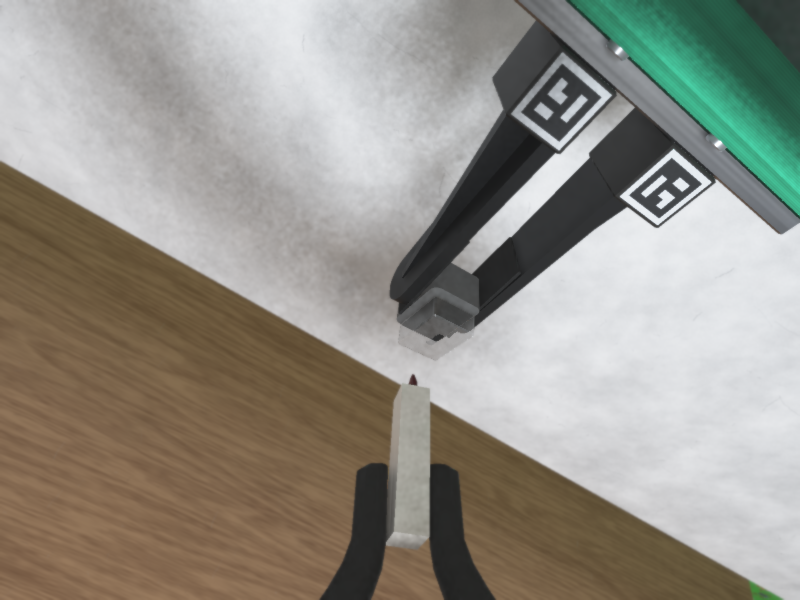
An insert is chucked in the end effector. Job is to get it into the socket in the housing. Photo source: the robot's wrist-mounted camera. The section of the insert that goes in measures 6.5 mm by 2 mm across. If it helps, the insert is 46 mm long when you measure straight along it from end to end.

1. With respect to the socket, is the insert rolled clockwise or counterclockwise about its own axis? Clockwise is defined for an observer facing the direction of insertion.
counterclockwise
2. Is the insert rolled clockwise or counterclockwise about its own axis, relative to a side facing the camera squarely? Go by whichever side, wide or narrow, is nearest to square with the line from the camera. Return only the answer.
clockwise
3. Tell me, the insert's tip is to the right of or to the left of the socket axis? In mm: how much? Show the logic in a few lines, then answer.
Leading end at (412, 376), socket at (435, 339)
Gap along the axis ≈ 11.0 mm
Pushed straight in, it lands at (415, 346)
Its miss has a component of 19.0 px left
Scale that way ≈ 3.22 px/mm
Offset = 19.0 / 3.22 = 5.9 mm
Answer: left, 5.9 mm
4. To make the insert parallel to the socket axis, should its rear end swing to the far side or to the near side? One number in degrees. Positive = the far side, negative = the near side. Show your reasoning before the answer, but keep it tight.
Leading end at (412, 376)
30 mm back along its center line: (408, 473)
If it were straight, that would be at (401, 477)
The difference has a component of 3.7 px to the near side
At about 1.32 px/mm, that's 3.7 / 1.32 = 2.8 mm
Its rear end leans asin(2.8 / 30) = 5° that way, so its leading end points to the far side
Answer: 5
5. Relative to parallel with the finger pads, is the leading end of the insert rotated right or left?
right
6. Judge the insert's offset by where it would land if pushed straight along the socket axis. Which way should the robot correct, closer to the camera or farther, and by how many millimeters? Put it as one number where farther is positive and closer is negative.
-4.6 mm
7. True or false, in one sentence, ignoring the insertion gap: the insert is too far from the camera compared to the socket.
True, it is too far from the camera.
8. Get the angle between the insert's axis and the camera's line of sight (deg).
55 degrees
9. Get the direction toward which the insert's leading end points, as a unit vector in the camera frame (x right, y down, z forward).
[0.05, -0.71, 0.70]
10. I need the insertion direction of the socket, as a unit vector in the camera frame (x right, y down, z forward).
[0.11, -0.77, 0.63]
